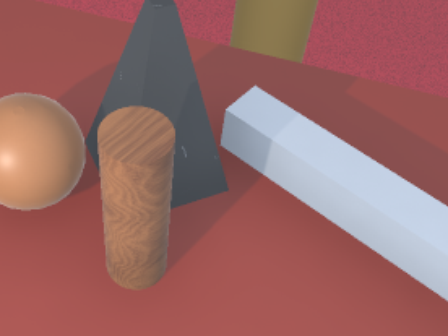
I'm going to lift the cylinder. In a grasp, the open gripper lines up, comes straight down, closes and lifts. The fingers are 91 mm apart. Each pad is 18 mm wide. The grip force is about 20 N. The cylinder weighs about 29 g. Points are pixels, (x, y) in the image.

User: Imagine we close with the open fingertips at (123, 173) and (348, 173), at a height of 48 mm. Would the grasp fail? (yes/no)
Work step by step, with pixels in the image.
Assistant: Way in: a finger hits the cylinder at (117, 123).
Answer: yes
